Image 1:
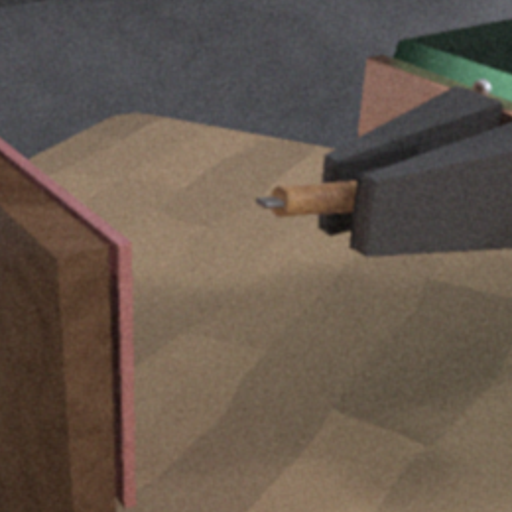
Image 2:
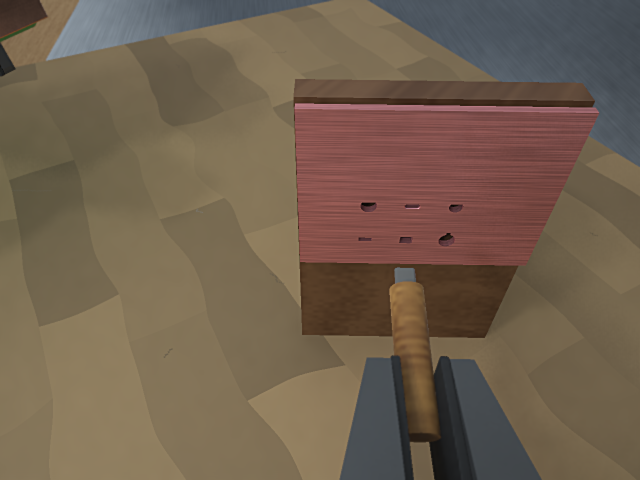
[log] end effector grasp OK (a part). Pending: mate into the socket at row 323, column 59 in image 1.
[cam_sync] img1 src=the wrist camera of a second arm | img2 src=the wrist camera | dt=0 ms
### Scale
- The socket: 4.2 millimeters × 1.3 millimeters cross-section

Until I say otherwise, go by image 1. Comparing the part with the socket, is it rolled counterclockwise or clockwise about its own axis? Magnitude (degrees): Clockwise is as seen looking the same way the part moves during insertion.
0°

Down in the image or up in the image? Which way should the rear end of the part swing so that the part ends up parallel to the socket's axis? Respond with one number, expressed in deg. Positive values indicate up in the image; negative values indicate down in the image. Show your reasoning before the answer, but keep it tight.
Tip at (260, 203)
20 mm back along its center line: (339, 197)
If it were straight, that would be at (341, 184)
The difference has a component of 11.9 px down in the image
At about 4.93 px/mm, that's 11.9 / 4.93 = 2.4 mm
Its rear end leans asin(2.4 / 20) = 7° that way, so its tip points up in the image
So: 7

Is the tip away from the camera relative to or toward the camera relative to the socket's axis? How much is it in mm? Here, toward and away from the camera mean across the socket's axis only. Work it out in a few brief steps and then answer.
Image 1: tip at (260, 203), socket at (59, 323)
Image 2: tip at (404, 269), socket at (412, 206)
Let g be the gap along the axis, d the offset away from image 1's camera, and s the offset downward in image 1
s ≈ -13.6 mm
In image 1 it looks 45.1 mm out along the axis: 0.94 g - 0.34 d - 0.01 s = 45.1
In image 2 it looks 11.7 mm out along the axis: 0.68 g + 0.51 d + 0.53 s = 11.7
Solving: g = 41.3 mm, d = -18.0 mm
So: Toward, 18.0 mm

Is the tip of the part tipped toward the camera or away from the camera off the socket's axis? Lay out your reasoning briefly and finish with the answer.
Tip at (260, 203)
20 mm back along its center line: (339, 197)
If it were straight, that would be at (341, 184)
The difference has a component of 3.6 px away from the camera
At about 2.98 px/mm, that's 3.6 / 2.98 = 1.2 mm
Its rear end leans asin(1.2 / 20) = 3° that way, so its tip points toward the camera
So: Toward
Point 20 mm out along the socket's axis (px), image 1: (145, 301)
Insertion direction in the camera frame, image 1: [-0.88, 0.29, -0.37]
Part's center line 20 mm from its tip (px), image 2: (413, 367)
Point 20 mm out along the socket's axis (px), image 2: (421, 259)
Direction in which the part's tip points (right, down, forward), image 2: [0.02, -0.82, 0.58]
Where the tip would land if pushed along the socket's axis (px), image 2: (387, 145)
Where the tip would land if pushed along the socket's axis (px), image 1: (73, 246)

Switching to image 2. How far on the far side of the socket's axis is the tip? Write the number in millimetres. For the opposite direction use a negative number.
-22.3
